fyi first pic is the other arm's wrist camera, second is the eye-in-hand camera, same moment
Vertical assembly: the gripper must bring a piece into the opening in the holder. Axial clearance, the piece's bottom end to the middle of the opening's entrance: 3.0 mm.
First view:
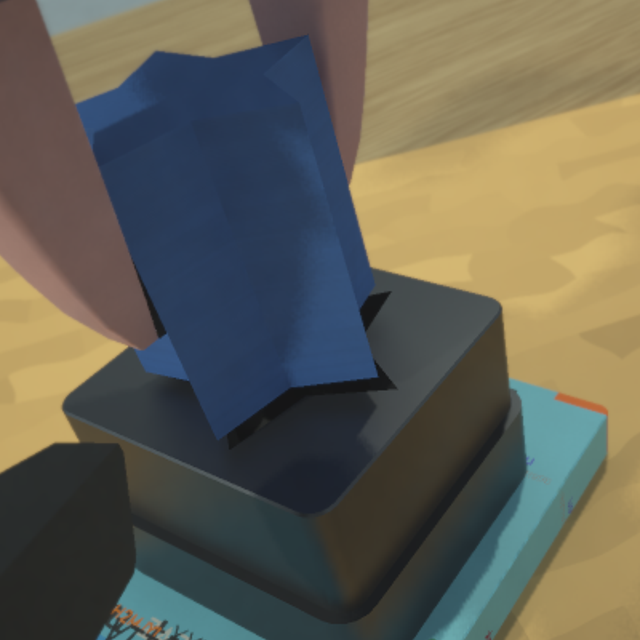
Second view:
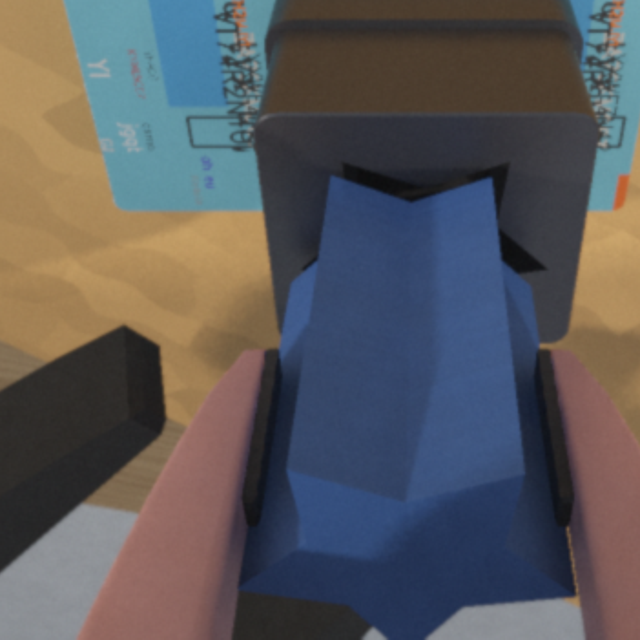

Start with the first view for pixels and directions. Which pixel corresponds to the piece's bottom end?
(272, 347)
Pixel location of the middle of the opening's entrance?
(285, 352)
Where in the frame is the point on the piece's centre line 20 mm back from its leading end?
(235, 248)
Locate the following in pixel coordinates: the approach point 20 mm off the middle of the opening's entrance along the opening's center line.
(256, 256)
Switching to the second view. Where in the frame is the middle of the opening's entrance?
(424, 241)
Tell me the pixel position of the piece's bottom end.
(410, 256)
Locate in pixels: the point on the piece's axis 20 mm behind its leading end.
(409, 364)
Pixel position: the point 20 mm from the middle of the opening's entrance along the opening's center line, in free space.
(427, 349)
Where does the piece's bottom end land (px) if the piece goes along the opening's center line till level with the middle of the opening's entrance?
(410, 242)
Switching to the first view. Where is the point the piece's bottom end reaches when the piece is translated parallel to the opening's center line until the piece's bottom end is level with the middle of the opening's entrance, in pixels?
(276, 360)
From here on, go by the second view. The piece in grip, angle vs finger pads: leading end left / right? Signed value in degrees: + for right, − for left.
1
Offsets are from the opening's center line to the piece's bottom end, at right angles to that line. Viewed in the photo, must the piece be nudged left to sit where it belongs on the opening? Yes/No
No
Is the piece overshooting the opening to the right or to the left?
left
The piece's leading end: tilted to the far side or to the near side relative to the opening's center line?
far side
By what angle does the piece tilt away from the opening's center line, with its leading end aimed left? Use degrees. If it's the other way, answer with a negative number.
-1
